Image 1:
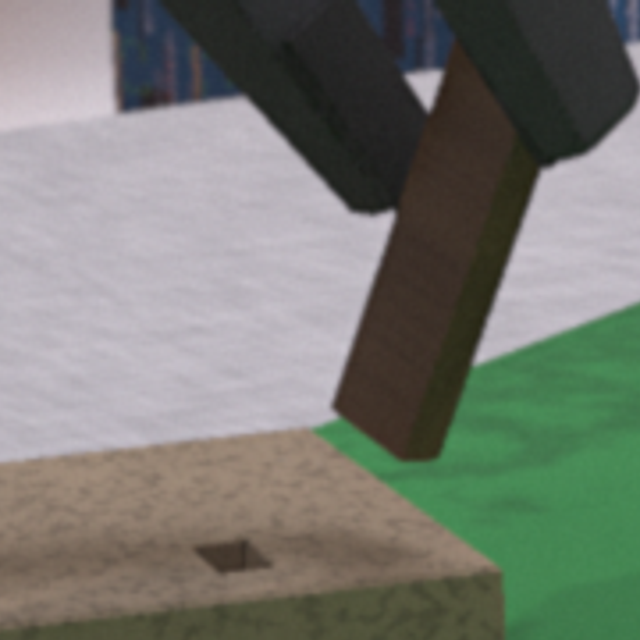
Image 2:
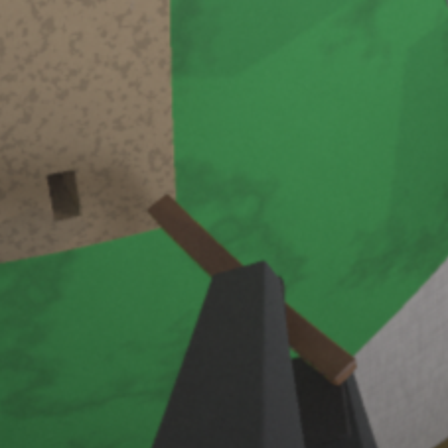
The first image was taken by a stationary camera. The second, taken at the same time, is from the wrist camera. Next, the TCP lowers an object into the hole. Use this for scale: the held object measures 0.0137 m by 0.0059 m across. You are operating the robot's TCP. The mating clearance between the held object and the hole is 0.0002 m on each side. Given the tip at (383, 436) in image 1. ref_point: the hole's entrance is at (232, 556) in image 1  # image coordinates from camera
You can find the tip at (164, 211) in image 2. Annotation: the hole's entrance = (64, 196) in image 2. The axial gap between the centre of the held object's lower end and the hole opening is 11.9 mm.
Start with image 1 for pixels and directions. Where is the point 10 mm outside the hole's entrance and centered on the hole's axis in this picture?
(228, 470)
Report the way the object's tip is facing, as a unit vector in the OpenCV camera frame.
[-0.19, 0.84, 0.51]
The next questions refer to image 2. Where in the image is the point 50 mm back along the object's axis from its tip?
(345, 372)
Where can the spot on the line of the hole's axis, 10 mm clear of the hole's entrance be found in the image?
(78, 226)
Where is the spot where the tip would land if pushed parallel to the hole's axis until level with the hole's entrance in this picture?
(142, 179)
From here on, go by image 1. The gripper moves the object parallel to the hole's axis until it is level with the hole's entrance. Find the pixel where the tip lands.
(386, 537)
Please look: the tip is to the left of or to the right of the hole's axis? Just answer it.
Right
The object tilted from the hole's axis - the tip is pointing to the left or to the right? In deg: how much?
Left, 19°
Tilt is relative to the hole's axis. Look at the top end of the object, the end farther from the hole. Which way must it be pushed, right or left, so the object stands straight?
Left
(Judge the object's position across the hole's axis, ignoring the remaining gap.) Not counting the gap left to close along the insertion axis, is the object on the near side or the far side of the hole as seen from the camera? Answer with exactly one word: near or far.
far
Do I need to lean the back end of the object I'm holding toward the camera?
No.
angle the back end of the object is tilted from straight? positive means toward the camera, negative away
+10°
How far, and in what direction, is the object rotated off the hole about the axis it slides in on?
24 degrees counterclockwise
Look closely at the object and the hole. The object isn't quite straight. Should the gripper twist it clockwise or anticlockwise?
clockwise
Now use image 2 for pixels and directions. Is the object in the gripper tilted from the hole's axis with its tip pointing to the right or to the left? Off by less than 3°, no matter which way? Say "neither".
Left
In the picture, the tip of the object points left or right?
left
